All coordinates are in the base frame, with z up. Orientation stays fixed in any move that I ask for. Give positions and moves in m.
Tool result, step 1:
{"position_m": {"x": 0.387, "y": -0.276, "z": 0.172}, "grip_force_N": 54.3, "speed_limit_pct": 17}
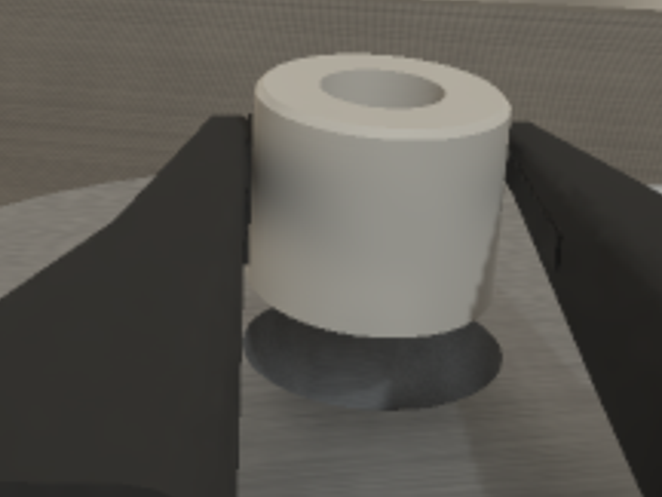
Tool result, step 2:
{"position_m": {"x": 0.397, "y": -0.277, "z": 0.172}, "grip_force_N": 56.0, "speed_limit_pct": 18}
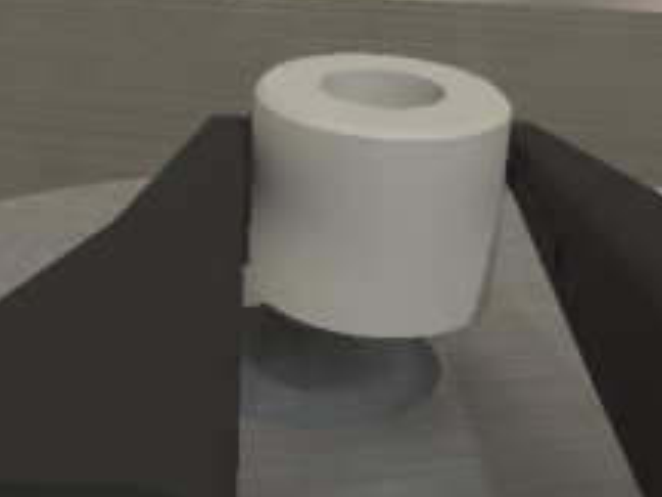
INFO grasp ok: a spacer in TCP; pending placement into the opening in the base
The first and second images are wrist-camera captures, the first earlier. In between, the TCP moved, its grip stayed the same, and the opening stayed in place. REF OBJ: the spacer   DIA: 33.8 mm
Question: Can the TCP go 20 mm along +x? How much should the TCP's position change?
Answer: {"x": 0.020, "y": 0.000, "z": 0.000}
